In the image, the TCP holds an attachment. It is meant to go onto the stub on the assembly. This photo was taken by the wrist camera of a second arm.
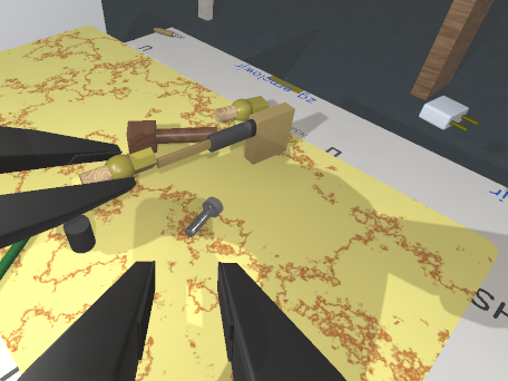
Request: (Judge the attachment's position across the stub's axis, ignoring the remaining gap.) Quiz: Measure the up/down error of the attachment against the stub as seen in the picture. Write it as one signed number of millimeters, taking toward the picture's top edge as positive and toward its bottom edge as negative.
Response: +5.5 mm
